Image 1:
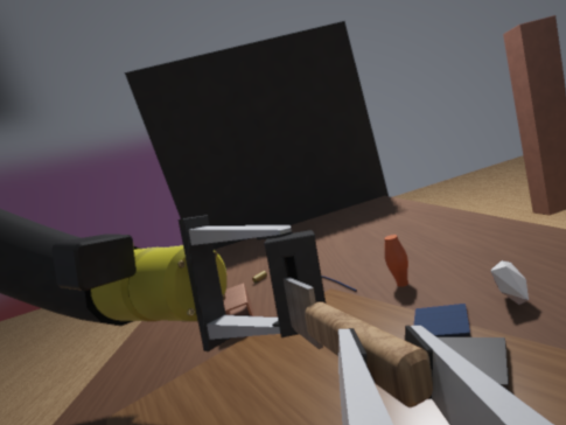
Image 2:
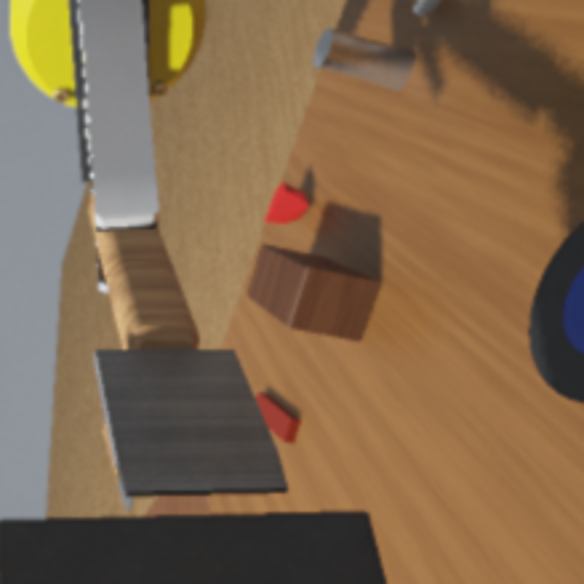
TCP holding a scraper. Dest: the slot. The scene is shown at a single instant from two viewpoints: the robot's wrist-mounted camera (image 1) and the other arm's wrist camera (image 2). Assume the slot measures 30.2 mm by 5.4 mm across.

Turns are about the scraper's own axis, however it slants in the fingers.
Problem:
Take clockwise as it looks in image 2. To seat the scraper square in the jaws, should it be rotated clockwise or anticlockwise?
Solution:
anticlockwise
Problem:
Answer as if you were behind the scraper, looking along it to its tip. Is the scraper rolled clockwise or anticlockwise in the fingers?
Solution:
anticlockwise
